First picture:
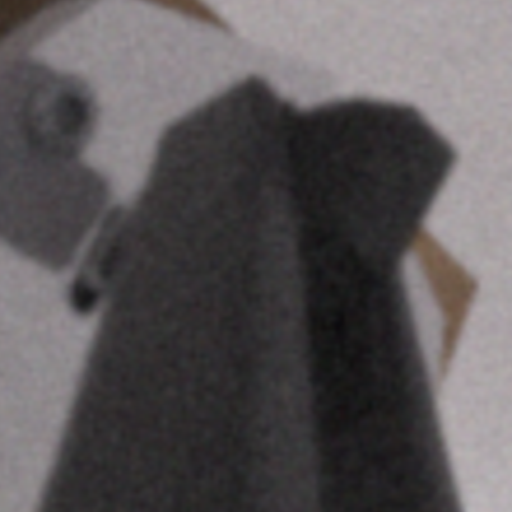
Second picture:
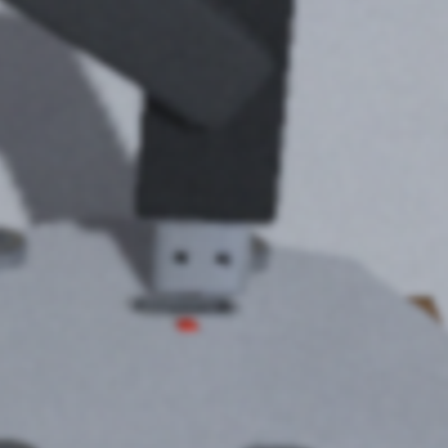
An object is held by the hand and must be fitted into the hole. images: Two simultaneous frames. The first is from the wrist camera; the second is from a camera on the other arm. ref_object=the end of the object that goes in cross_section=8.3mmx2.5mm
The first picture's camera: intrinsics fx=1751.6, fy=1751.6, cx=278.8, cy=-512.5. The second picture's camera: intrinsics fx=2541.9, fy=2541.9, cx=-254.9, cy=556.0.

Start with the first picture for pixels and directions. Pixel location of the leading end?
[117, 238]

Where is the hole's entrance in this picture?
[103, 259]

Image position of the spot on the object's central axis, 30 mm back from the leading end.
[354, 197]

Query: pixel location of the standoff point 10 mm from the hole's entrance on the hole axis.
[185, 259]

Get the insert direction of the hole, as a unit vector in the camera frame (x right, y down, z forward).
[-0.66, 0.30, 0.69]

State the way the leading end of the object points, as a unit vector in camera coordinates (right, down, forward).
[-0.57, 0.40, 0.72]

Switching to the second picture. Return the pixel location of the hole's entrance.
[182, 305]

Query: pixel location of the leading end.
[199, 290]

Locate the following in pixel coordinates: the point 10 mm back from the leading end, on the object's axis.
[207, 180]

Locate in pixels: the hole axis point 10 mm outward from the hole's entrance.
[192, 200]

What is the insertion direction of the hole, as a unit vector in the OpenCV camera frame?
[0.01, 0.86, 0.51]

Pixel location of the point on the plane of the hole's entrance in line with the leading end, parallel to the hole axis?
[198, 303]

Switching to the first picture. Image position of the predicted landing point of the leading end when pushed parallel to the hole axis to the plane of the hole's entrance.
[108, 238]

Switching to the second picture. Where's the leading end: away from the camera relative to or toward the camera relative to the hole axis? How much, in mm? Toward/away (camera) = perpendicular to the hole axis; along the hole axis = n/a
Away, 1 mm

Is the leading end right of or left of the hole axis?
Right

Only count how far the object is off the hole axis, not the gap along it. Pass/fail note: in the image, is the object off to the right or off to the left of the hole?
Off to the right

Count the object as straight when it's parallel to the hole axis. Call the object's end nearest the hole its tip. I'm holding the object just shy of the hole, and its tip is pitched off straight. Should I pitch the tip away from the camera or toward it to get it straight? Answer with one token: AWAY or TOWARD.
AWAY

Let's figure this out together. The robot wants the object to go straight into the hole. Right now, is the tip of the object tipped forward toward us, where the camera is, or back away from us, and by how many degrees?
Forward toward us, 8 degrees.
